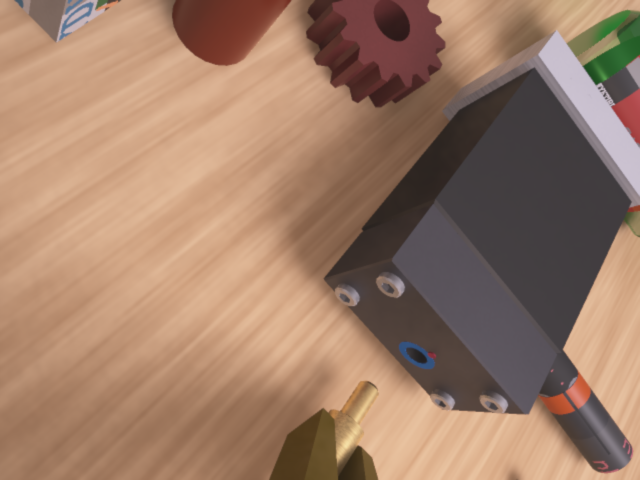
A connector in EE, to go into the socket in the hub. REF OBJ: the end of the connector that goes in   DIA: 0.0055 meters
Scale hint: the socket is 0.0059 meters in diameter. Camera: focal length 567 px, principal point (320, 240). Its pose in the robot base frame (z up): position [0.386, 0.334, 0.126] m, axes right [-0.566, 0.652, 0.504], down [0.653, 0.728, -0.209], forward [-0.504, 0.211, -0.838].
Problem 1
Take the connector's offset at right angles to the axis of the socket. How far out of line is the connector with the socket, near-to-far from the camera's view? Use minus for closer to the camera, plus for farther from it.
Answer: +4.8 mm

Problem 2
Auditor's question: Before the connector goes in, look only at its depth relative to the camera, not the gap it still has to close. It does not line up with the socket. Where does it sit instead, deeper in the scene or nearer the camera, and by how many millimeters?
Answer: Deeper in the scene, 4.8 mm

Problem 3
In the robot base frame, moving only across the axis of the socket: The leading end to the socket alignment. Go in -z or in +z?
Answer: +z

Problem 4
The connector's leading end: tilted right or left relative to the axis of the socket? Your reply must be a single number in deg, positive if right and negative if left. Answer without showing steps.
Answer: 0

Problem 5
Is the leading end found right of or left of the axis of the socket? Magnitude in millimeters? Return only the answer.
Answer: 5.1 mm left

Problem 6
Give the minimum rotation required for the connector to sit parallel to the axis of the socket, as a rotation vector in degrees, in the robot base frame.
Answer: [0, 1, 0]

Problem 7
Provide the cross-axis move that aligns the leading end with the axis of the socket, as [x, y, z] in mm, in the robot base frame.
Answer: [0.0, 2.1, 6.7]

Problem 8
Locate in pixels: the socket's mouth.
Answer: (416, 355)

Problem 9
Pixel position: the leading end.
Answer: (370, 385)

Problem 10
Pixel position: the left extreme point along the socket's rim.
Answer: (406, 348)

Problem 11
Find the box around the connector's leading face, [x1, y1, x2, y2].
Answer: [364, 380, 377, 391]

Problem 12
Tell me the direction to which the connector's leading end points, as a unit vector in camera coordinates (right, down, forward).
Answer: [0.56, -0.65, 0.51]

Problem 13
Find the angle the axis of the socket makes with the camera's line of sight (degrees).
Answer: 63

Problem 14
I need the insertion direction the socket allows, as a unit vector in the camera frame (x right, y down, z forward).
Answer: [0.57, -0.65, 0.50]

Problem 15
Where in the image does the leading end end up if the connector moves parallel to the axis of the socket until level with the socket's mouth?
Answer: (394, 350)
